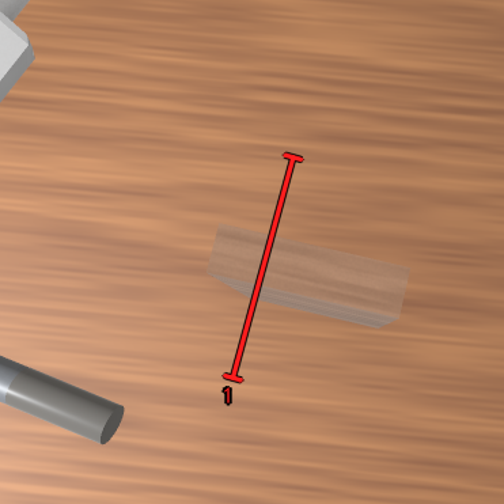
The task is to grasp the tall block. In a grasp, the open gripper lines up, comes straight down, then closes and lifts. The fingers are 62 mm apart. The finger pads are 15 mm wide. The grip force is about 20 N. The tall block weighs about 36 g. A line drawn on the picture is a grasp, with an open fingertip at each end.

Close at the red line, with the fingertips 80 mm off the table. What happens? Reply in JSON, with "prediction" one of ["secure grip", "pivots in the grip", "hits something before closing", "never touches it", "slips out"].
{"prediction": "never touches it"}
